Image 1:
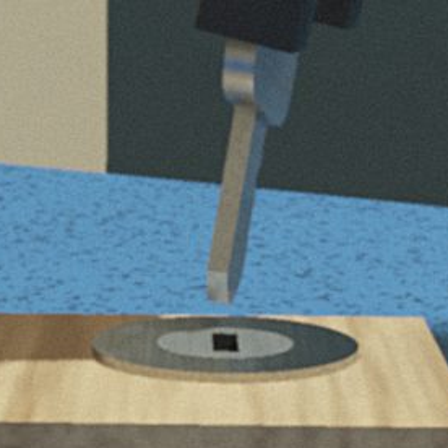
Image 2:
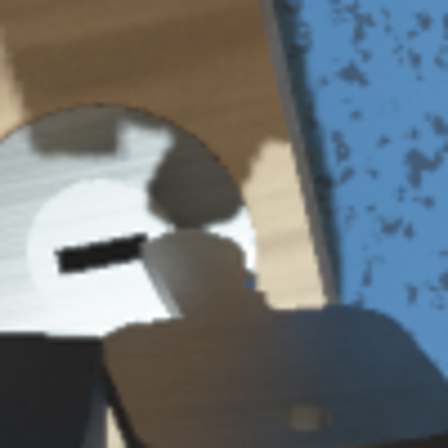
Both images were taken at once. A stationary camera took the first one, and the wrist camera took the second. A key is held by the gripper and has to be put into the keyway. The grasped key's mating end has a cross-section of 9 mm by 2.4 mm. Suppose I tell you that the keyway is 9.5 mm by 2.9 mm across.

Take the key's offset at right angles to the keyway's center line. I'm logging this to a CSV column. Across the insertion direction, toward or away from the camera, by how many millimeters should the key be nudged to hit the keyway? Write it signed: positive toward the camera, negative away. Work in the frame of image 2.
-4.7
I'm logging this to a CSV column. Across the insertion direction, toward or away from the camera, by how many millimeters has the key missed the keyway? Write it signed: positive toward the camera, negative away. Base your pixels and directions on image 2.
4.7
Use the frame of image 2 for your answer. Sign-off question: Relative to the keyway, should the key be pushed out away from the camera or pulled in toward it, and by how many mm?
Out away from the camera, 4.7 mm
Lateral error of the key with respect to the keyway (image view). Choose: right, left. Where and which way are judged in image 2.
Right
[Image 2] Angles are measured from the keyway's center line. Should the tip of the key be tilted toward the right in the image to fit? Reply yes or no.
yes
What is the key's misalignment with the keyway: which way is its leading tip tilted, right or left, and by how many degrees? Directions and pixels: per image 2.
Left, 17 degrees
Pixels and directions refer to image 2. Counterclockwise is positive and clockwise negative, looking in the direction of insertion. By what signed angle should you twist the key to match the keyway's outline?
+13°
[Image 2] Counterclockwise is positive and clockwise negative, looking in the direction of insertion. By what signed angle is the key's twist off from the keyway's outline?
-13°
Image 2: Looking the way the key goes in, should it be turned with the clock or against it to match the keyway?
Against it
